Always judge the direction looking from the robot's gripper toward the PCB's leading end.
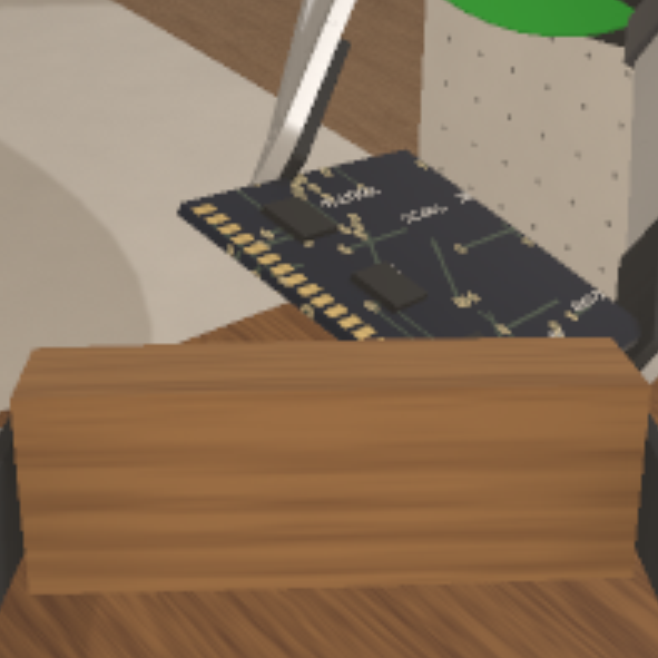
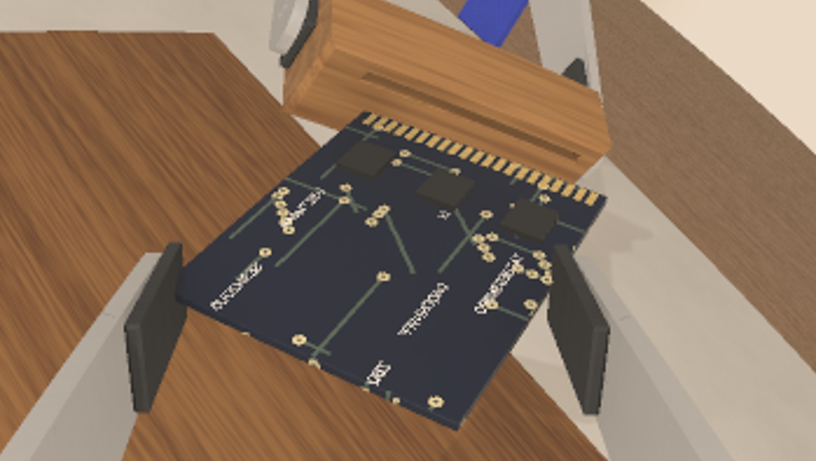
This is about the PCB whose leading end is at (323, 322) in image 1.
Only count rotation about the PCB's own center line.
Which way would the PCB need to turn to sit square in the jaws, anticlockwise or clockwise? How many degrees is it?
2.9° anticlockwise
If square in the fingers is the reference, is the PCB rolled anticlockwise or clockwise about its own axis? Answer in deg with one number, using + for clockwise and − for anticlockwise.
2.9
